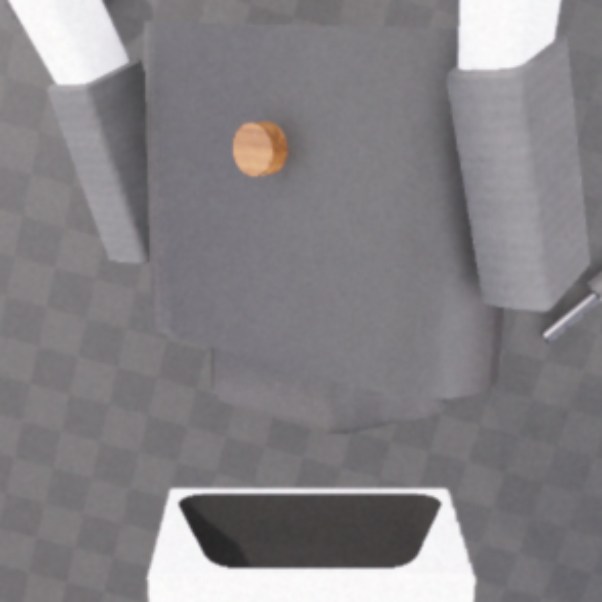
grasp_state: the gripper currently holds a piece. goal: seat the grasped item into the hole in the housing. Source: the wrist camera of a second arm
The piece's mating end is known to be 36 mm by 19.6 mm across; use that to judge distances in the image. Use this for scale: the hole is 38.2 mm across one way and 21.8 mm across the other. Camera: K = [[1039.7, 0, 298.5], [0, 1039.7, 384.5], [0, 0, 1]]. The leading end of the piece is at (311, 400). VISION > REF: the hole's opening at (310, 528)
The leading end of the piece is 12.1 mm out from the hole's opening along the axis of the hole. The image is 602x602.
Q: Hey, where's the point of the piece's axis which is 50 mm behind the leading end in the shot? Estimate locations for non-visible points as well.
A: (320, 47)
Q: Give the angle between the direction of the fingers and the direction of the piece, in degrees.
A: 19°
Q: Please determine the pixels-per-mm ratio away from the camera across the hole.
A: 3.5
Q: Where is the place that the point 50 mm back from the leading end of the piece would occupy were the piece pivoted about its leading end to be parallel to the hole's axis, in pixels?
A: (312, 47)
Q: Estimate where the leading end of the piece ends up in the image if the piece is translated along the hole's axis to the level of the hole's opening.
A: (310, 473)
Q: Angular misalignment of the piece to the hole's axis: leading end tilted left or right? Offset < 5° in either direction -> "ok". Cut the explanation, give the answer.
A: ok
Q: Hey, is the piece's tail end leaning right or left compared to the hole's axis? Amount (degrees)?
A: Right, 1°
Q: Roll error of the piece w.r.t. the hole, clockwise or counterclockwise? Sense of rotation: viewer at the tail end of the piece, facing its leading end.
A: Clockwise
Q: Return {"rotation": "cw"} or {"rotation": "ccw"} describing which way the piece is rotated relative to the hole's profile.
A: {"rotation": "cw"}
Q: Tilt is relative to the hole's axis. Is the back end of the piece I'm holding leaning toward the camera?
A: No.
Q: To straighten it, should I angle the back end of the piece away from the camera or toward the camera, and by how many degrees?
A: Toward the camera, 2 degrees
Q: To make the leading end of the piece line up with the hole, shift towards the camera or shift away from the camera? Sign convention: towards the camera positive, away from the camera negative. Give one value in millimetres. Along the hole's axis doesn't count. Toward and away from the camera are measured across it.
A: 17.5
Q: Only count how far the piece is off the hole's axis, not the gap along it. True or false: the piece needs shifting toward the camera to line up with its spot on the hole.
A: True
